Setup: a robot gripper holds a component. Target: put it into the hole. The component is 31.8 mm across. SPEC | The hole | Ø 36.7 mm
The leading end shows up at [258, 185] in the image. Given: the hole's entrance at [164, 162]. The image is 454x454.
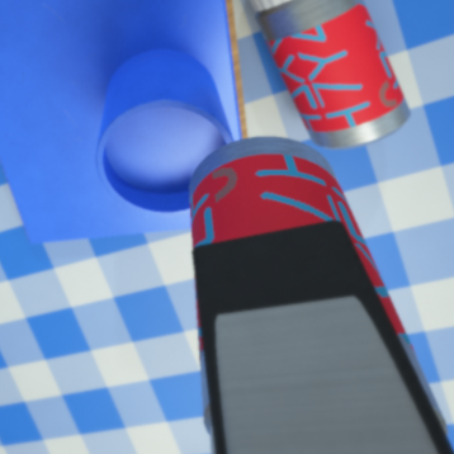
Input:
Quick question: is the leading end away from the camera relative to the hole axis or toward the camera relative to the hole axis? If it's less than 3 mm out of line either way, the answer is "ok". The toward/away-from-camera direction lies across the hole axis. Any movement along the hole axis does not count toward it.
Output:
Toward
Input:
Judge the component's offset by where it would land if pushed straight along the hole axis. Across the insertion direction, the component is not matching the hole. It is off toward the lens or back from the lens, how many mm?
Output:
Toward the lens, 4.3 mm.
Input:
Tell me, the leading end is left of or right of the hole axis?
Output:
Right
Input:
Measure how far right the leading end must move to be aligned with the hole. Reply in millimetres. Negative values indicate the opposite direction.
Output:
-22.2
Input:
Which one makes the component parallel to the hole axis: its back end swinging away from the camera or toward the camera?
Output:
Toward
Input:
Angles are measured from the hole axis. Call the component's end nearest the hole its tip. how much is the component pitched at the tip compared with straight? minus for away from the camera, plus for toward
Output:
+6°
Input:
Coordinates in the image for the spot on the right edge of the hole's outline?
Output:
[228, 152]
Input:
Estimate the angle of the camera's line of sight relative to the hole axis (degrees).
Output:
32°
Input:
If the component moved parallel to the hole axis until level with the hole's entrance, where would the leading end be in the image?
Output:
[241, 137]
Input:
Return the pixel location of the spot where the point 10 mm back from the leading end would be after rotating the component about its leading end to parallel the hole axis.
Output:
[267, 211]
